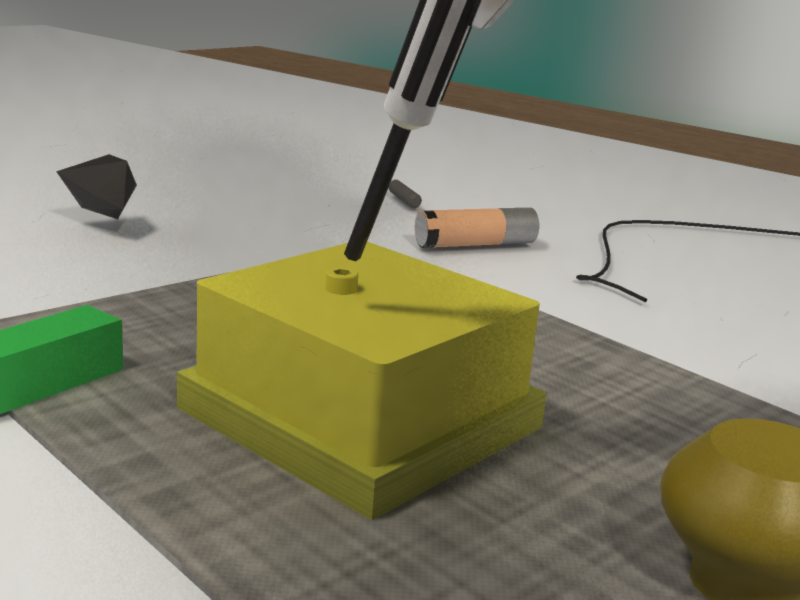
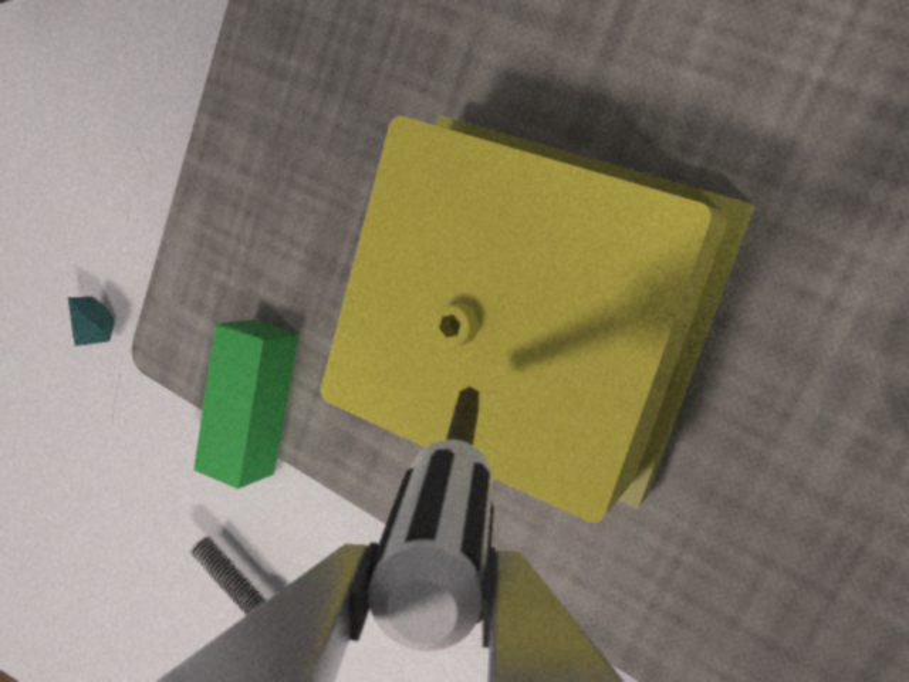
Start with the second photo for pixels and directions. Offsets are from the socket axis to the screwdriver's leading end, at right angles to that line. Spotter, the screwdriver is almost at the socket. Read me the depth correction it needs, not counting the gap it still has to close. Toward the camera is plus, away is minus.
-5.5 mm
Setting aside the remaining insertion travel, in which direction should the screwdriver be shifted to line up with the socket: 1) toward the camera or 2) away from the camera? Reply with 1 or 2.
2
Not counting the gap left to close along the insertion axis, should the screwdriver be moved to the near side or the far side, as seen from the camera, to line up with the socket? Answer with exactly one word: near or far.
far
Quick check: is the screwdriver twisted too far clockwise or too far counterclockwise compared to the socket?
counterclockwise
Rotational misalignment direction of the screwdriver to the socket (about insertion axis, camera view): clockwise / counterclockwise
counterclockwise
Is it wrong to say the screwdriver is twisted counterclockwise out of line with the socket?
No
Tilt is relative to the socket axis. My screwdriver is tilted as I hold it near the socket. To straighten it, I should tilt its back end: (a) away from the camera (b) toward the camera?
a
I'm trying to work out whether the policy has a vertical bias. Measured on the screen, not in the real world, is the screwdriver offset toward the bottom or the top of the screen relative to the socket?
Bottom
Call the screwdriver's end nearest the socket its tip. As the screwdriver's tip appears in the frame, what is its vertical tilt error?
Tip tilted up
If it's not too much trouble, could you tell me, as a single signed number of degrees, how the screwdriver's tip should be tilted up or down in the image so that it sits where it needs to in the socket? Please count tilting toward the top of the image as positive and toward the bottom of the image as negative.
-11.7°
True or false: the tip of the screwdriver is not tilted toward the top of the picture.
False
